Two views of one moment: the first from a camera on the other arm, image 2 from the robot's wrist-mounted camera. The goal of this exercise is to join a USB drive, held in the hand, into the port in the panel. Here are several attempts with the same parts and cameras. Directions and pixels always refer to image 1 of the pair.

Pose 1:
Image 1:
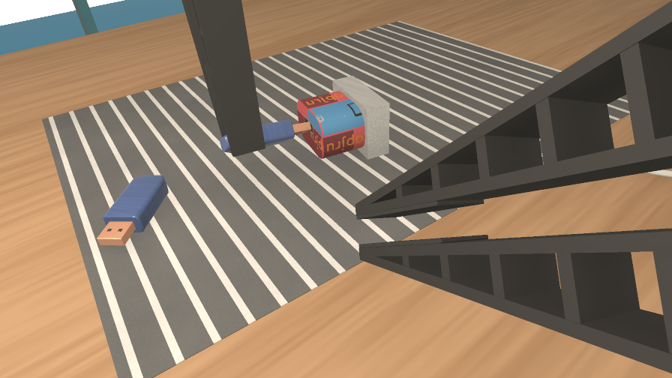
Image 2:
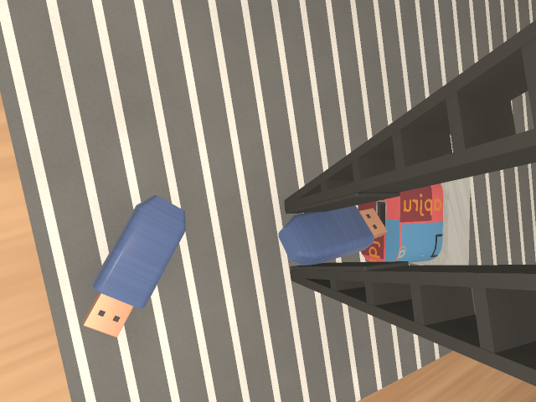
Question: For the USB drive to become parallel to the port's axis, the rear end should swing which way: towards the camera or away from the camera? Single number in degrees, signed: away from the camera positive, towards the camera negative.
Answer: 9
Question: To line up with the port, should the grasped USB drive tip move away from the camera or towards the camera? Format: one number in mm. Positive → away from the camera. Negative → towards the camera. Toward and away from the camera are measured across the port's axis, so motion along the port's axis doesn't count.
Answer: 2
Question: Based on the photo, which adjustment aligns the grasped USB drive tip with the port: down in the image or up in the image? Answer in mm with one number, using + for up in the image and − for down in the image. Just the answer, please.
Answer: 1
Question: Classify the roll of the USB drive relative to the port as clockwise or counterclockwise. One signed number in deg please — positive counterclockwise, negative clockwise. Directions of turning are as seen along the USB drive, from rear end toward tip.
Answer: 35
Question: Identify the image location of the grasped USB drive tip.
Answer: (306, 127)
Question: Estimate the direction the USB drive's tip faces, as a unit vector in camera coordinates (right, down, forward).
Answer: [0.86, -0.24, 0.45]
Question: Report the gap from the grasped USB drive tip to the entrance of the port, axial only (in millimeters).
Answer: 2

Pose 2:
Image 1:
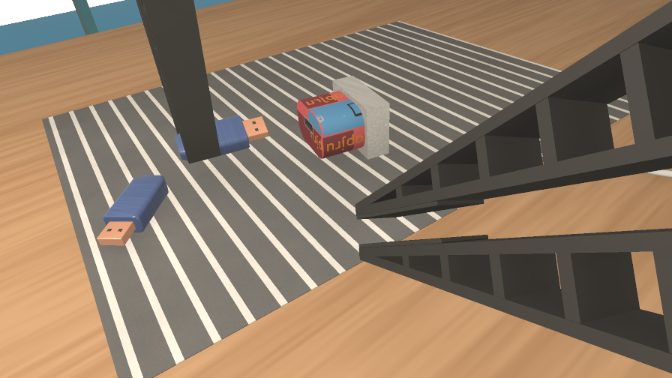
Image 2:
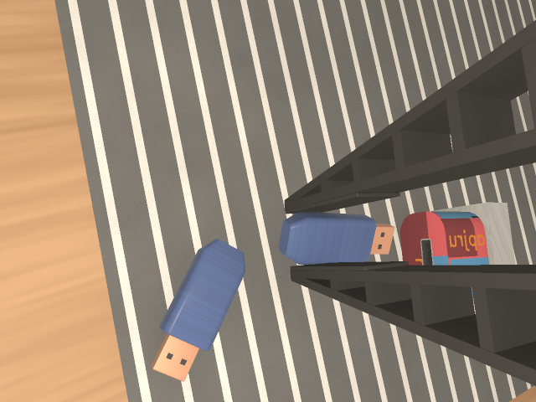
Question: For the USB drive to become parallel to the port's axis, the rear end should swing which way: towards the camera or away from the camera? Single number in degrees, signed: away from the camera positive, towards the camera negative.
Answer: -2
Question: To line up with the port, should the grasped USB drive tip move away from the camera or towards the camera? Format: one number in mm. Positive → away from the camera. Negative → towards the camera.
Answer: -5
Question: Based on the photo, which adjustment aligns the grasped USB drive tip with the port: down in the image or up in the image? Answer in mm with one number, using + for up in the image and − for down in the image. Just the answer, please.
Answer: -5
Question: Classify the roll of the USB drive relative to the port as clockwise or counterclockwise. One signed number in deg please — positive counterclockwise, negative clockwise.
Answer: -24
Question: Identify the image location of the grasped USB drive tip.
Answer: (265, 126)
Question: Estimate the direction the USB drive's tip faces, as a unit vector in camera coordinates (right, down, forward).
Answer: [0.92, -0.28, 0.26]
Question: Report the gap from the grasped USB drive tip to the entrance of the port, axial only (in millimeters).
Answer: 24

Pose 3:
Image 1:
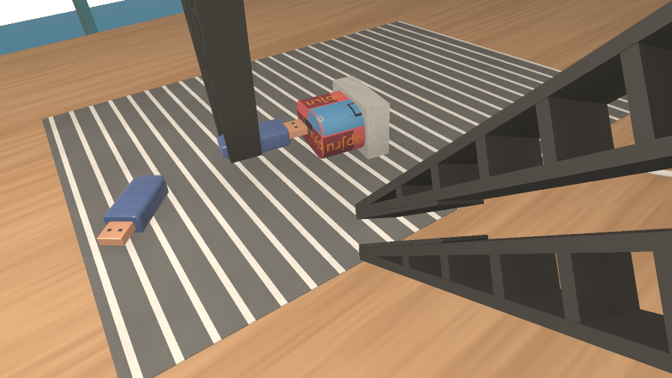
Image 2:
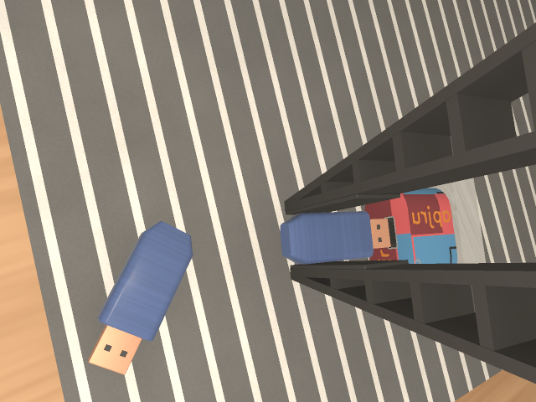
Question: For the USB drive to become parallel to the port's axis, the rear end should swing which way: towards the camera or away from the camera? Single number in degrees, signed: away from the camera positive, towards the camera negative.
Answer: 0
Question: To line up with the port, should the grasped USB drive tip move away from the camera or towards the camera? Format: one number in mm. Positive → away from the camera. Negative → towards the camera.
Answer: 0
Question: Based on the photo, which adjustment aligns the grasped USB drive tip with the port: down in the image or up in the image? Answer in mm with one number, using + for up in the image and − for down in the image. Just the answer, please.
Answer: 0
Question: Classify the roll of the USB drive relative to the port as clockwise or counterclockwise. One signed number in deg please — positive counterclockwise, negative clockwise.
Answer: 0
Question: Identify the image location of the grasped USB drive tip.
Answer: (304, 126)
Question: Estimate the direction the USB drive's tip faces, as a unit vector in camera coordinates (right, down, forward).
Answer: [0.91, -0.29, 0.30]
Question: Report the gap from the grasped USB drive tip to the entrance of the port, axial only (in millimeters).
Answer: 3

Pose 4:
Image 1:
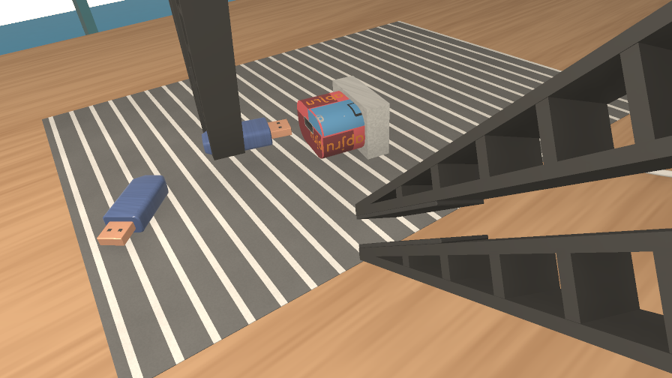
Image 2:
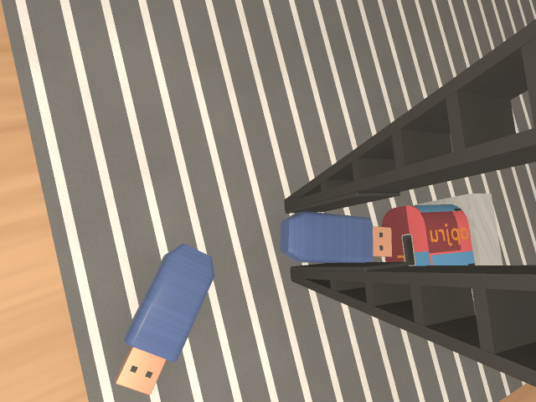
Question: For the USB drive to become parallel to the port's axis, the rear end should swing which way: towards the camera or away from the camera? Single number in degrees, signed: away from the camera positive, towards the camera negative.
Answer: -6
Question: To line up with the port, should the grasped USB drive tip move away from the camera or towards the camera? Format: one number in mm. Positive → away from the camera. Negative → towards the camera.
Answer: -4
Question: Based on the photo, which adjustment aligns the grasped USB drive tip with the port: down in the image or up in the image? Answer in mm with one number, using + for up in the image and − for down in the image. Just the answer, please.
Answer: -2
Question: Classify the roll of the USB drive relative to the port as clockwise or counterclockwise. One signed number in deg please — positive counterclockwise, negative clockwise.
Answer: -1
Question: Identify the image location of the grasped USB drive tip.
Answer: (289, 126)
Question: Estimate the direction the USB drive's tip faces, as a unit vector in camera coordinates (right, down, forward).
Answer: [0.95, -0.22, 0.21]
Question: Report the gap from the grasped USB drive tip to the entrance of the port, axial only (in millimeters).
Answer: 10

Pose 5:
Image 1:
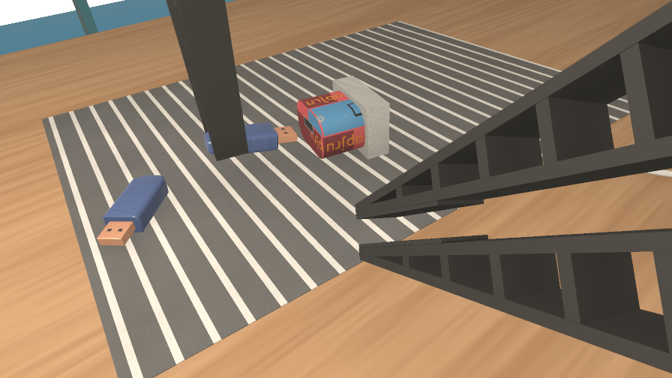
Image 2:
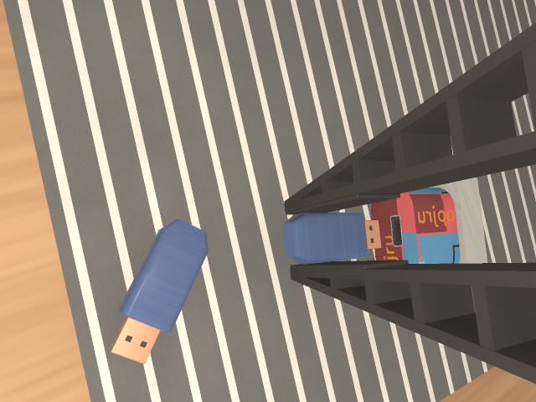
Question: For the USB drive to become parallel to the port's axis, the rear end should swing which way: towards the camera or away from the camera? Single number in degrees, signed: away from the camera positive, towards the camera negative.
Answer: 4
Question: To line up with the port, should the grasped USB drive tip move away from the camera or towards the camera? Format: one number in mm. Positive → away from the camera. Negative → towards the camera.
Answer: 0
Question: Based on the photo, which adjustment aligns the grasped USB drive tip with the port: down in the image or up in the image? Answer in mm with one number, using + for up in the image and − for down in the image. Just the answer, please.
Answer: 2
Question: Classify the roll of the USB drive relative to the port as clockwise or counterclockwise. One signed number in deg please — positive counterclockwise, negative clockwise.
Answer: 1
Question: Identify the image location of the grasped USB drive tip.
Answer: (293, 133)
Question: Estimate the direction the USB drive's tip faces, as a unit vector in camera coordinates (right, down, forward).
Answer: [0.91, -0.16, 0.38]
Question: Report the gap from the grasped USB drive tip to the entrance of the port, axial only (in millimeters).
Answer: 10
